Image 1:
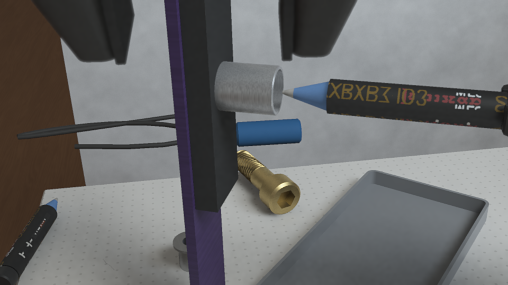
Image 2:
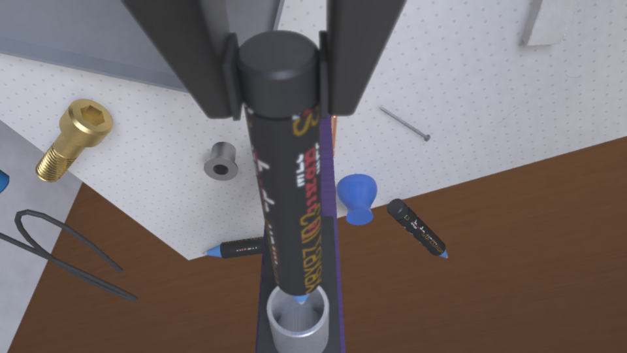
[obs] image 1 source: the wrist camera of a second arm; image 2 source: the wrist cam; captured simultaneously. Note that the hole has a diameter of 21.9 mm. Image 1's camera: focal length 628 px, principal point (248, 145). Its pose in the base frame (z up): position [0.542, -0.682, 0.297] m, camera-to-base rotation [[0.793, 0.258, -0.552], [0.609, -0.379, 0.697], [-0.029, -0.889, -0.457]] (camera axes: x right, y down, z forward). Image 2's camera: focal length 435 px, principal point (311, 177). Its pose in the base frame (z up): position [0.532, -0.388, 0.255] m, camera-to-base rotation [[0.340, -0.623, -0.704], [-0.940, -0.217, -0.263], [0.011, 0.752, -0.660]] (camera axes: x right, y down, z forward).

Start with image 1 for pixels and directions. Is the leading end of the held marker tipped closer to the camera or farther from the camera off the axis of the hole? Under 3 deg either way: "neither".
neither

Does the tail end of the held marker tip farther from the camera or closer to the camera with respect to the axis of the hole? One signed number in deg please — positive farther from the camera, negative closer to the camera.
0.2

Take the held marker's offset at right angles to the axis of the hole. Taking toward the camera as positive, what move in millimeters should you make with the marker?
-1.4 mm

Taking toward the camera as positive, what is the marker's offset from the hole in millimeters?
1.4 mm
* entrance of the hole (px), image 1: (278, 90)
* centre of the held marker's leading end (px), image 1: (282, 92)
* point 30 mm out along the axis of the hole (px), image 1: (337, 95)
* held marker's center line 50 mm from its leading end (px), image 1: (383, 100)
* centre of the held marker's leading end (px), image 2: (301, 302)
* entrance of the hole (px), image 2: (297, 305)
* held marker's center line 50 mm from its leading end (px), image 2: (294, 233)
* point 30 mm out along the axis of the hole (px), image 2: (294, 269)
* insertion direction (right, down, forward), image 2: [0.02, 0.66, 0.75]
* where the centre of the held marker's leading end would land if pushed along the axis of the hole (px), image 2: (301, 305)
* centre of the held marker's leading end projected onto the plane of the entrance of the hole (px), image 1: (277, 91)
